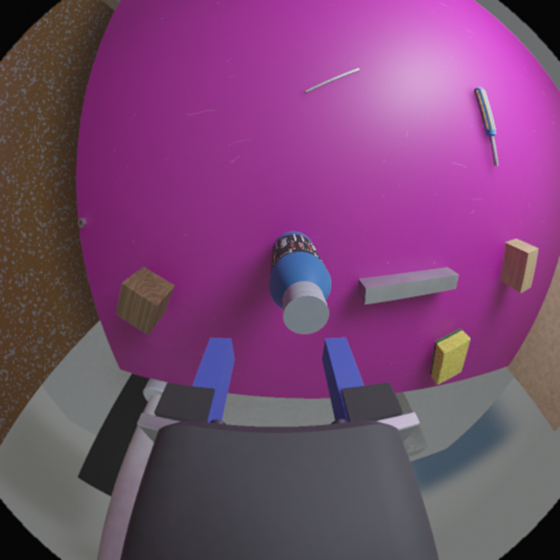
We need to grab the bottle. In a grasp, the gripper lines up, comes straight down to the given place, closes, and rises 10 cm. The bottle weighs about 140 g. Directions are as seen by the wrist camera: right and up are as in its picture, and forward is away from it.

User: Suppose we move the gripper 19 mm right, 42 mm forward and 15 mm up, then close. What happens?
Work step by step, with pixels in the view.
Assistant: Open fingertips: (272, 309) and (338, 308)
Their height above the table: 113 mm
Way in: clear.
The fingers overlap it by 19 mm from their tips.
Width at the pads: 27 mm
Once gripped, the pads press on it head-on.
Weight: about 140 g
Center of mass: (296, 269), 8 mm horizontally from the middle of where it's gripped
The pads can hold that.
Answer: It's held firmly, and lifts cleanly.

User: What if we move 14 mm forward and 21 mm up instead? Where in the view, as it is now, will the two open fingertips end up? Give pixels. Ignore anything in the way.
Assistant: (237, 306) and (319, 306)

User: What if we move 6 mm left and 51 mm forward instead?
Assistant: (239, 327) and (302, 327)
